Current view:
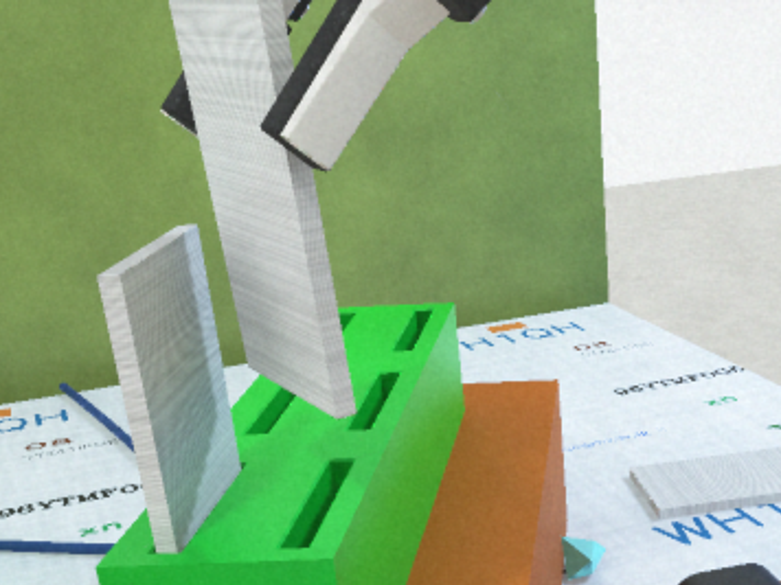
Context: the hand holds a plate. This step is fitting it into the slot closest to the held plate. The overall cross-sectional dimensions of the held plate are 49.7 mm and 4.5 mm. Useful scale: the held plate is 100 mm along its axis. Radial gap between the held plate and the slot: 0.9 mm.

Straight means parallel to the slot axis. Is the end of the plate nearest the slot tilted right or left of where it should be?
right
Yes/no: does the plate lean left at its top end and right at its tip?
yes
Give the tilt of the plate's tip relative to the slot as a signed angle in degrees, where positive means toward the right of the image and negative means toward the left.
+2°
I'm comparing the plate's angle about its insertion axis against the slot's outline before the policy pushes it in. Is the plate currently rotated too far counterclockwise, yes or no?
Yes.
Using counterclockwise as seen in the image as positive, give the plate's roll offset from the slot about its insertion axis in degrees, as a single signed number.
36
